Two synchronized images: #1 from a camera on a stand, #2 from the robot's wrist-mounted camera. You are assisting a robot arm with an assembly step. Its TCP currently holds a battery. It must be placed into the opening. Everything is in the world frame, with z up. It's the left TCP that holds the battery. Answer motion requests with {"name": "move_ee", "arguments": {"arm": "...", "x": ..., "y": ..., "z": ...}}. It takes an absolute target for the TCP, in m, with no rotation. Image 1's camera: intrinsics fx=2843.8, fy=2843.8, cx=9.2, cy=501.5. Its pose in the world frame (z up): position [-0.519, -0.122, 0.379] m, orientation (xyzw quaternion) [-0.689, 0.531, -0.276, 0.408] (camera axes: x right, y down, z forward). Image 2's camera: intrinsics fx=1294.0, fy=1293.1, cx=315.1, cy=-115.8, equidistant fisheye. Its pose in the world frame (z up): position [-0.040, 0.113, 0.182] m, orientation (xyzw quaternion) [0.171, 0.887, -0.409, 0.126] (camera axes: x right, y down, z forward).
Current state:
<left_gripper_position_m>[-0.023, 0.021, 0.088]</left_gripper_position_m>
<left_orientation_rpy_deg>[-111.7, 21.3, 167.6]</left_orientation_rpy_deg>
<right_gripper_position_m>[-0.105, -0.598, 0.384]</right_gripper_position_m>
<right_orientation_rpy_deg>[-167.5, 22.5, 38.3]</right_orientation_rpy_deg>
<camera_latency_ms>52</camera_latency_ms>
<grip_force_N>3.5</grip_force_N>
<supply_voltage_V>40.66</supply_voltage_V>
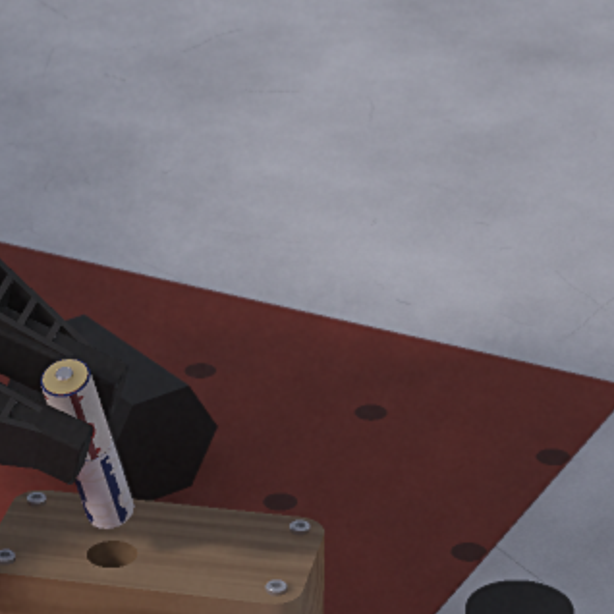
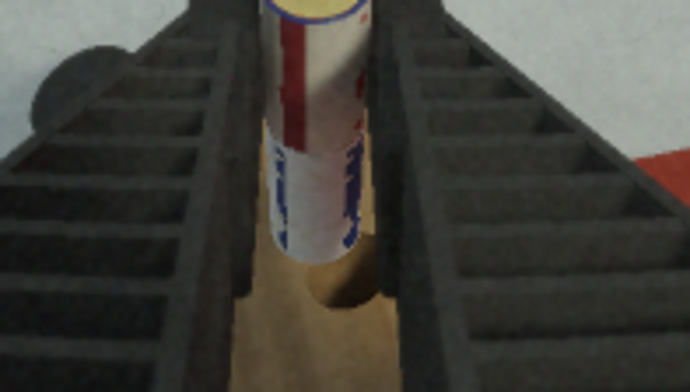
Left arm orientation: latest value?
[-111.7, 21.3, 167.6]
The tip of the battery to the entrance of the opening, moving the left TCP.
{"name": "move_ee", "arguments": {"arm": "left", "x": -0.023, "y": 0.021, "z": 0.077}}
